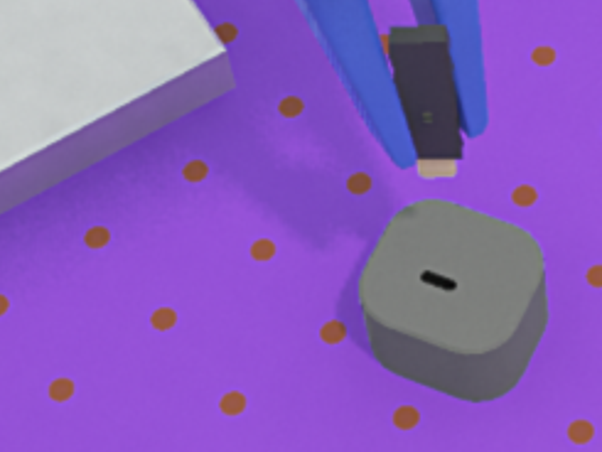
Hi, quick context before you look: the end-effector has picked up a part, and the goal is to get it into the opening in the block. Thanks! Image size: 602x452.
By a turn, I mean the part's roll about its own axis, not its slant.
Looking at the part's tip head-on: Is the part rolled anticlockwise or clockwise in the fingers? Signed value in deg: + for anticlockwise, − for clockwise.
27.6
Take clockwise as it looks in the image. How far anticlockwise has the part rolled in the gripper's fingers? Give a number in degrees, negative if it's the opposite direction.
-27.6
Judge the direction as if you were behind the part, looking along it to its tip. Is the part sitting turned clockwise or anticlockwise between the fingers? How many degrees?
clockwise, 27.6°
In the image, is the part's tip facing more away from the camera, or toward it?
away
